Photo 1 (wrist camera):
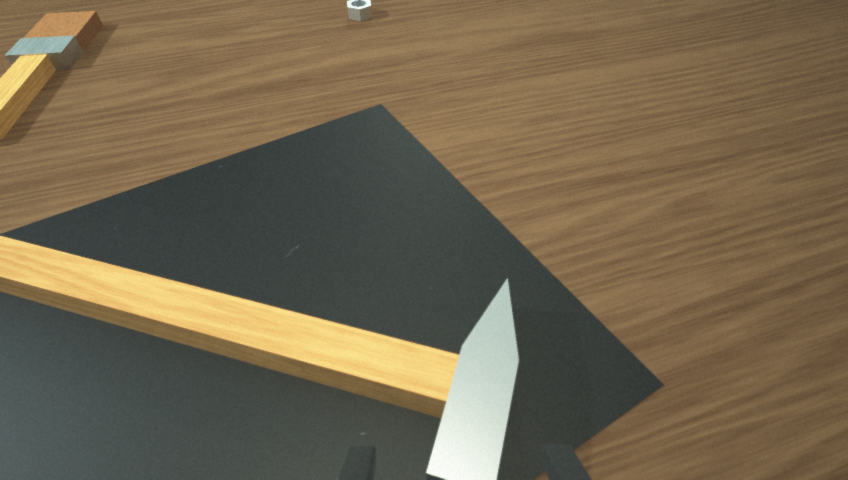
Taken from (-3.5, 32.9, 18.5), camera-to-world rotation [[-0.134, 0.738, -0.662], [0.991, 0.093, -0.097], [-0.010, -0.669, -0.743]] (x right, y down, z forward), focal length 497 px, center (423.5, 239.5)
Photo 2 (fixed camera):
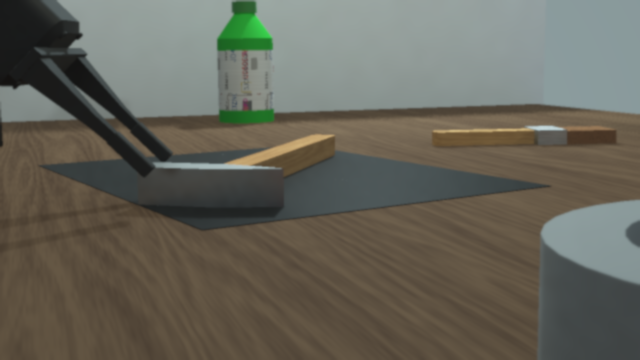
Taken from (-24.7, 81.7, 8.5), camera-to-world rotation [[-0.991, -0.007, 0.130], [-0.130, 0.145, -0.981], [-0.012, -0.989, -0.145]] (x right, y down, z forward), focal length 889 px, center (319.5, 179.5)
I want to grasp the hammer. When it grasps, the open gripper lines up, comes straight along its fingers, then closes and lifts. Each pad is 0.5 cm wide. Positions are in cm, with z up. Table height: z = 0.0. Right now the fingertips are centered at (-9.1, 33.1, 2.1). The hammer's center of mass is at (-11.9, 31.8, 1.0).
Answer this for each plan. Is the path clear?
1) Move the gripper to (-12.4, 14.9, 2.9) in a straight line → No.
